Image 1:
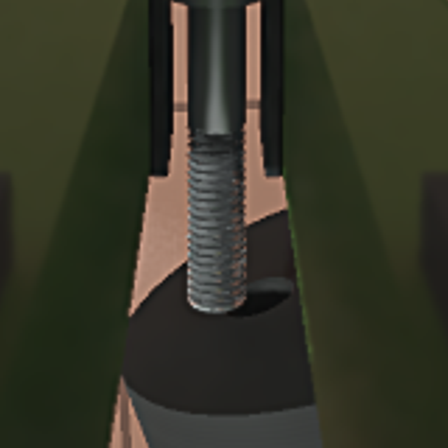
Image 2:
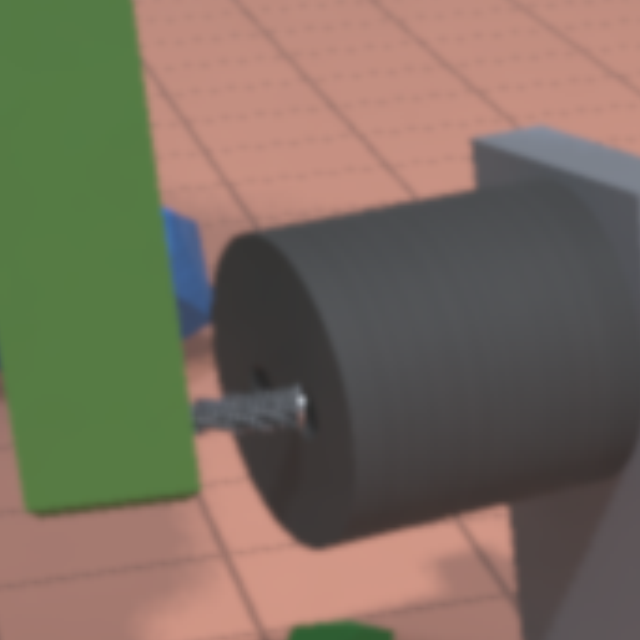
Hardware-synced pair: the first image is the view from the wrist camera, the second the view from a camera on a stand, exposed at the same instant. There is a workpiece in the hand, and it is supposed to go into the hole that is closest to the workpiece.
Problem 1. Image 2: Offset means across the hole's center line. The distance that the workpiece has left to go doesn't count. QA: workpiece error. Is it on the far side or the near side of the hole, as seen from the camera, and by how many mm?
Near side, 4.3 mm

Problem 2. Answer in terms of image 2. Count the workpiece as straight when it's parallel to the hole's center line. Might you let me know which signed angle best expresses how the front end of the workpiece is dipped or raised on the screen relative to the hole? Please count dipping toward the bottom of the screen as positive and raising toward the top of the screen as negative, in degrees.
+6°

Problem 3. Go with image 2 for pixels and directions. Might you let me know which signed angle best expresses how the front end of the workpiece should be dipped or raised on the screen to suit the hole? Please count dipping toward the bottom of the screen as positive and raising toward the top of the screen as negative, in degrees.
-6°

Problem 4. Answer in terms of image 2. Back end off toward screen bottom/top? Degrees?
Toward screen top, 6°

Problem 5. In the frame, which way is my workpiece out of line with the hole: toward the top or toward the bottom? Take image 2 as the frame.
top

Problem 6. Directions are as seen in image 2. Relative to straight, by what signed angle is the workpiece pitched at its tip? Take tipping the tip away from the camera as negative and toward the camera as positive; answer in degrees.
+18°

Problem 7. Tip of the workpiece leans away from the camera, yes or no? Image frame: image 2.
No
